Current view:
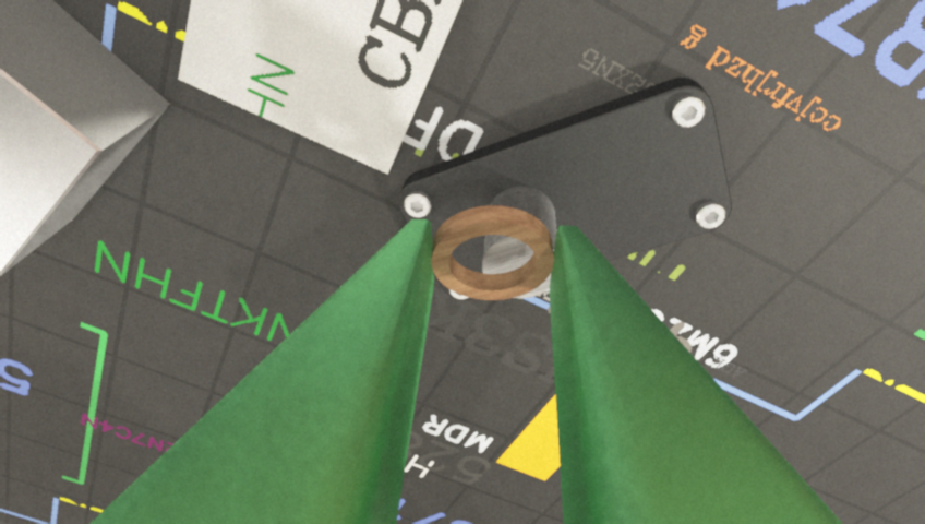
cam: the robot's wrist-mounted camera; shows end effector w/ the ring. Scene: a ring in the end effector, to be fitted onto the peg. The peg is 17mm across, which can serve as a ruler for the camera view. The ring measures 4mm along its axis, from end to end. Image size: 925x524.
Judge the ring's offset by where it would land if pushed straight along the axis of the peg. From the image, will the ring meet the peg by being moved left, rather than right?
No

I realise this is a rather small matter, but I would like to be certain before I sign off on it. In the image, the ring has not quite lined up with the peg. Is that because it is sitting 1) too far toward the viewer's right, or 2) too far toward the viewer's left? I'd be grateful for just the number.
2

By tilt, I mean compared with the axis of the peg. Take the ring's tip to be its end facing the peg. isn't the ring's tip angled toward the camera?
yes

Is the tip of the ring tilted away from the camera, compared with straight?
No

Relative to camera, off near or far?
Near

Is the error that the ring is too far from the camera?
No

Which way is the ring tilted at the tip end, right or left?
Left

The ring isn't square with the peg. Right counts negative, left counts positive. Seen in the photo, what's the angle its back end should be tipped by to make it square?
3°
